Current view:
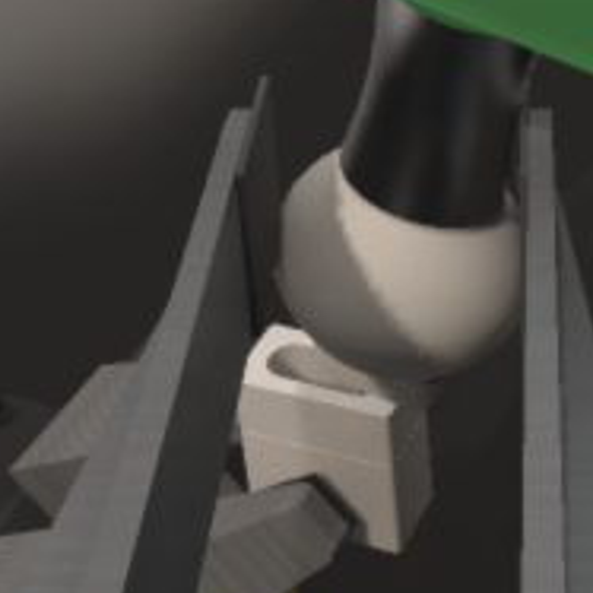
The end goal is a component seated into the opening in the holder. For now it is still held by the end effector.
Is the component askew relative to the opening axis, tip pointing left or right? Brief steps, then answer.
Tip at (375, 376)
50 mm back along its center line: (455, 39)
If it were straight, that would be at (341, 10)
The difference has a component of 109.4 px right
At about 9.79 px/mm, that's 109.4 / 9.79 = 11.2 mm
Its tail end leans asin(11.2 / 50) = 13° that way, so its tip points left
Final answer: Left
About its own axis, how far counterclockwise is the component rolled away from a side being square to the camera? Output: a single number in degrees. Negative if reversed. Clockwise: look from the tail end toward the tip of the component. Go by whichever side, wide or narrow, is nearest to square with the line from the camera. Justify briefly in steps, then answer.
Across its tip, its midline runs from (318, 352) to (432, 401)
Square to the camera, that would run from (313, 362) to (436, 390)
So it's rolled about 14° clockwise
Final answer: -14
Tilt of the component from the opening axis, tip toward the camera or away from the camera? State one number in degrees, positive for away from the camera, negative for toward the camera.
6
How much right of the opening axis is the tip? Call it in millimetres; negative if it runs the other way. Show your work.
Tip at (375, 376), opening at (328, 369)
Gap along the axis ≈ 10.0 mm
Pushed straight in, it lands at (380, 439)
Its miss has a component of 45.1 px right
Scale that way ≈ 8.14 px/mm
Offset = 45.1 / 8.14 = 5.5 mm
Final answer: 5.5
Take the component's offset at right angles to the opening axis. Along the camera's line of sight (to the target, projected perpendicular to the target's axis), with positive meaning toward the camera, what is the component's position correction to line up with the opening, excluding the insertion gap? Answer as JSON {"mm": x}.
{"mm": -13.7}
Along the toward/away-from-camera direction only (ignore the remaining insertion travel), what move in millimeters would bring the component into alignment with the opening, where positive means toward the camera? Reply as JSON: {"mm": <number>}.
{"mm": -13.7}
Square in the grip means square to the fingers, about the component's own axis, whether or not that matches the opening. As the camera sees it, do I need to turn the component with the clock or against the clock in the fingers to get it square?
against
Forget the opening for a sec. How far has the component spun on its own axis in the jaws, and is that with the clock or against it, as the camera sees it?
20 degrees with the clock
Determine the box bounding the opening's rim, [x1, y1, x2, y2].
[266, 344, 390, 395]
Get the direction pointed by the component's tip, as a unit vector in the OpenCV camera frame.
[-0.22, 0.77, 0.60]
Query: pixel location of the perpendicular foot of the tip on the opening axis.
(321, 308)
